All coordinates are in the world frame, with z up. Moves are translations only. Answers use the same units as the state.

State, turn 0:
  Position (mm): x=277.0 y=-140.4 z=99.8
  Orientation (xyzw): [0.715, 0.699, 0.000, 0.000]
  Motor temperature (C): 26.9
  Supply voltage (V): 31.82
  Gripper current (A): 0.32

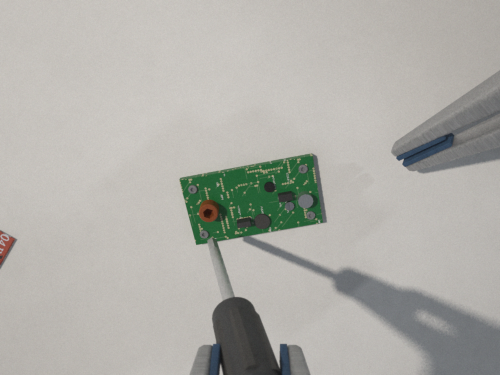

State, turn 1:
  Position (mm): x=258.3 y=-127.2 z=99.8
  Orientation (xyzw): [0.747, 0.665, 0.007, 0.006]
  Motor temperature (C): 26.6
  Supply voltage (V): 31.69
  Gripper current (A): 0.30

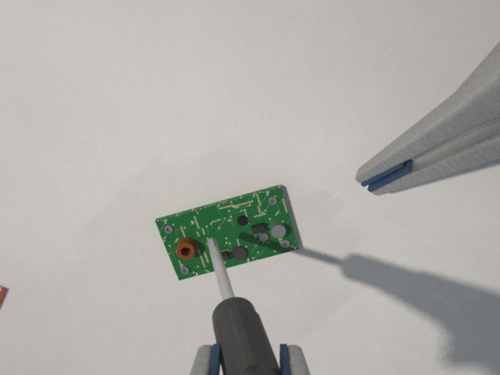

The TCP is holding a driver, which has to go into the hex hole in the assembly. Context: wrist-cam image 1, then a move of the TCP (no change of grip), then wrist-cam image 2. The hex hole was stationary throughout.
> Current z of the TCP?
99.8
